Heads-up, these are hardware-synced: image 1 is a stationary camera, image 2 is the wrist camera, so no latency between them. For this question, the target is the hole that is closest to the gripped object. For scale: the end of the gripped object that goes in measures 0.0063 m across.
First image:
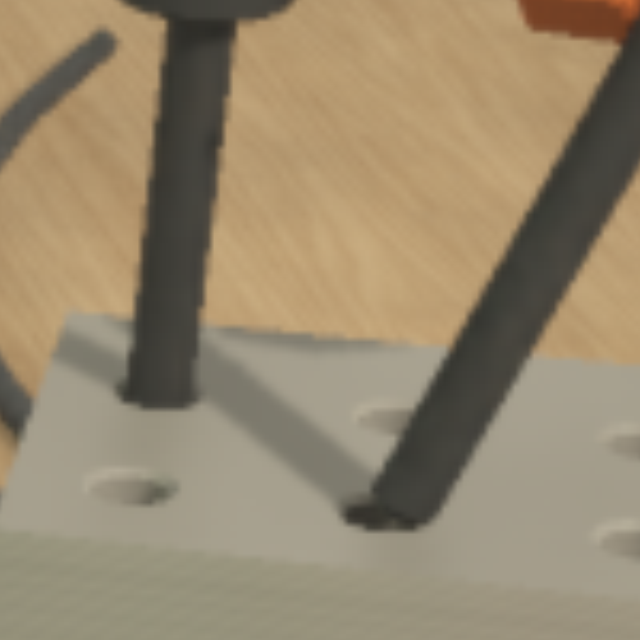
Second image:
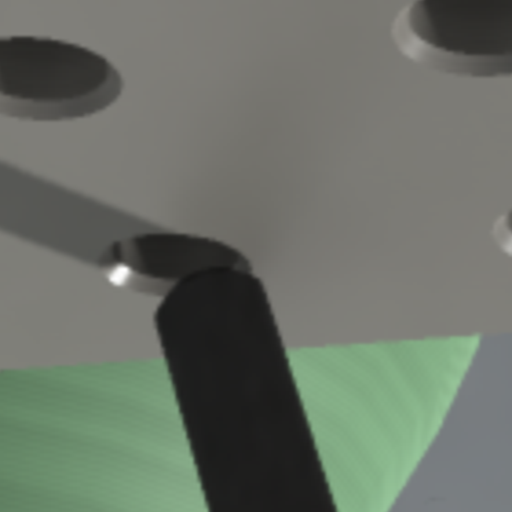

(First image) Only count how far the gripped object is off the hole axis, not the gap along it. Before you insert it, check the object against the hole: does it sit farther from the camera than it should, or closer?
Closer
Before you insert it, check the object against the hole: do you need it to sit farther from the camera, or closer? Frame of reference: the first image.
Farther
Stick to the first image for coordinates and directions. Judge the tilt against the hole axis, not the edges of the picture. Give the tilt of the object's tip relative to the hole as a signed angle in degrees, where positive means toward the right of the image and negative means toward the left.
-20°
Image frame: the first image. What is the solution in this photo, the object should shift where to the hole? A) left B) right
A
